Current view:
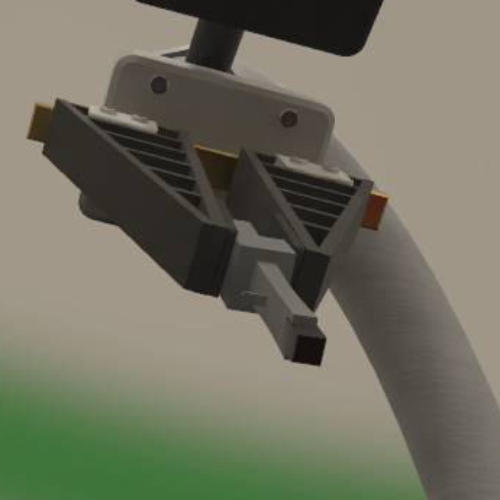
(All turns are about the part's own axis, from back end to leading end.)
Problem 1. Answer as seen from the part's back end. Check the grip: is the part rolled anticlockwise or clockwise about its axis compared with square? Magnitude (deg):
clockwise, 5 degrees

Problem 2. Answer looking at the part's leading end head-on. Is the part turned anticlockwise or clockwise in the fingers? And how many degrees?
anticlockwise, 5 degrees
